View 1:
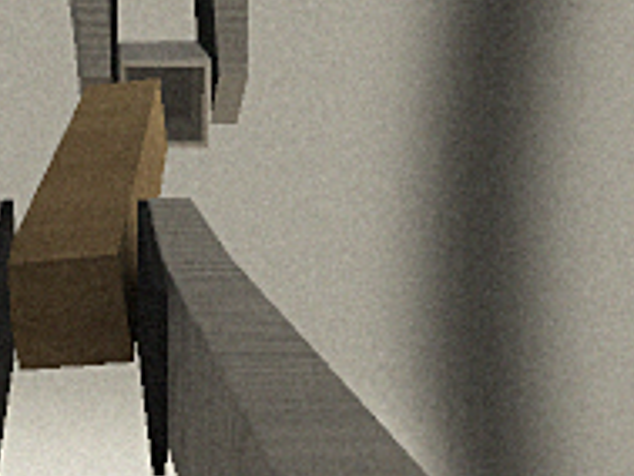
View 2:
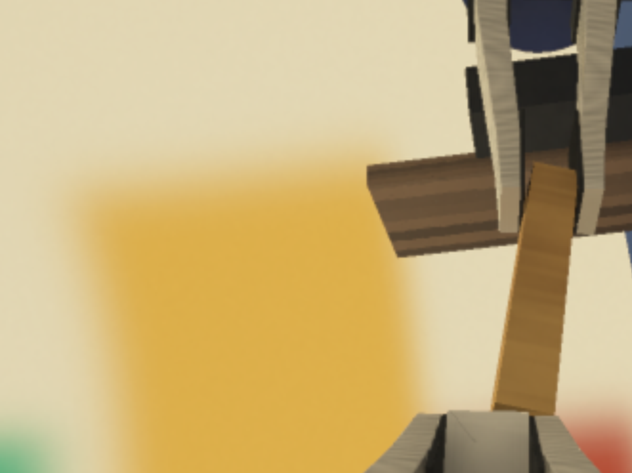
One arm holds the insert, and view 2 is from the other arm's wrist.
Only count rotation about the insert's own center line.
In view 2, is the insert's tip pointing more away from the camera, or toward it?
toward

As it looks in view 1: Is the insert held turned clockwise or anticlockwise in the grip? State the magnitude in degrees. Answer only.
anticlockwise, 8°

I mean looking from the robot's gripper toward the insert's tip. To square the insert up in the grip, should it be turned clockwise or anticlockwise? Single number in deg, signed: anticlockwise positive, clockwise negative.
-8
